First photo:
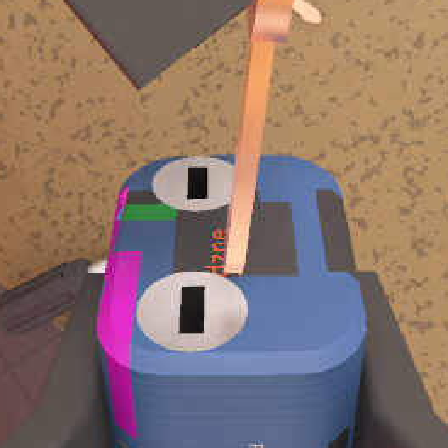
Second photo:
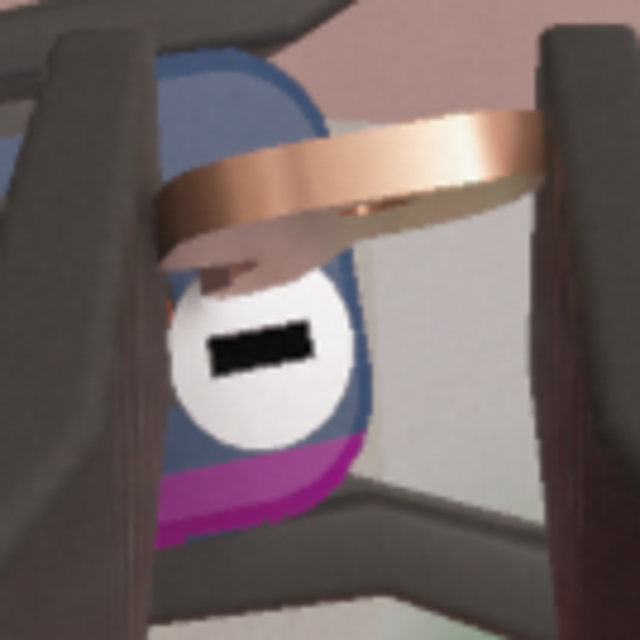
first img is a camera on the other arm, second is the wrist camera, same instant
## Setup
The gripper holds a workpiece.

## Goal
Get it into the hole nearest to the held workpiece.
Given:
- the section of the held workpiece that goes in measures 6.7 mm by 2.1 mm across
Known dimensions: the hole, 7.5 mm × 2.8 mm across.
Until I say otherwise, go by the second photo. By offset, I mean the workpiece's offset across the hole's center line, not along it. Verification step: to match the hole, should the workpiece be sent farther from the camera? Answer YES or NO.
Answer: YES

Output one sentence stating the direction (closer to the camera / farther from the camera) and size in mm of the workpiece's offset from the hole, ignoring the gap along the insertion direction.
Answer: The workpiece is 2.9 mm closer to the camera.

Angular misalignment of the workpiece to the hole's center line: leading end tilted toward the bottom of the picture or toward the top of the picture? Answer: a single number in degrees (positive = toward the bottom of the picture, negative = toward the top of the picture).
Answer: +5

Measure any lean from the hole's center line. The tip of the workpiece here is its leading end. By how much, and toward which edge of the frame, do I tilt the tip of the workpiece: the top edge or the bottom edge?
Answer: 5° toward the top edge

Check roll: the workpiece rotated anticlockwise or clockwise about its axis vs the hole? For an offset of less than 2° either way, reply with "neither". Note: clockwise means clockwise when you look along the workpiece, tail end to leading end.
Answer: neither

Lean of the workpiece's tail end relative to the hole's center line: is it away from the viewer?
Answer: no

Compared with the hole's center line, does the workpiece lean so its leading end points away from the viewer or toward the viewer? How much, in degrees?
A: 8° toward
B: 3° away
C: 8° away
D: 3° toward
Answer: C

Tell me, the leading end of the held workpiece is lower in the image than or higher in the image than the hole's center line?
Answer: higher

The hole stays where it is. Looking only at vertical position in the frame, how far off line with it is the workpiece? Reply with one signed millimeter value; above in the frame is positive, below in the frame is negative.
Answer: +4.3 mm

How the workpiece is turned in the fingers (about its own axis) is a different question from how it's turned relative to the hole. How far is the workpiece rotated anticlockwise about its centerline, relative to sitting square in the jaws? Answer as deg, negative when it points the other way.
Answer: +11
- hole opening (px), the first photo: (192, 309)
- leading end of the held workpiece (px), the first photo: (232, 267)
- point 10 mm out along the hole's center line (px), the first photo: (189, 243)
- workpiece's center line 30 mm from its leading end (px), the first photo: (264, 17)
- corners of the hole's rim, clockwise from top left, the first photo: (181, 286), (205, 286), (203, 333), (178, 334)
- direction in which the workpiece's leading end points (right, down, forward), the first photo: [-0.10, 0.89, 0.45]
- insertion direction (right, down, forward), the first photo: [0.01, 0.84, 0.55]
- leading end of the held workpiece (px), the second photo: (235, 281)
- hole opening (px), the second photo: (261, 348)
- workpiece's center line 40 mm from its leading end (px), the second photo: (353, 188)
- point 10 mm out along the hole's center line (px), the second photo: (306, 348)
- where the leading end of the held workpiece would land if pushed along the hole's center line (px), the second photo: (217, 282)
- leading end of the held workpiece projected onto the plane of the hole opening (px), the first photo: (232, 295)

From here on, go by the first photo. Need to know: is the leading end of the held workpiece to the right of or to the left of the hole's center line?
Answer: right

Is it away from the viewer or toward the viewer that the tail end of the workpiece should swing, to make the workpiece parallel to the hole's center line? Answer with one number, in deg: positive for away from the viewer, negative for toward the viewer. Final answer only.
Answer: -7

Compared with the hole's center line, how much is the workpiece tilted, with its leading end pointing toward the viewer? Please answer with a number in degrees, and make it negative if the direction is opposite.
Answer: +7
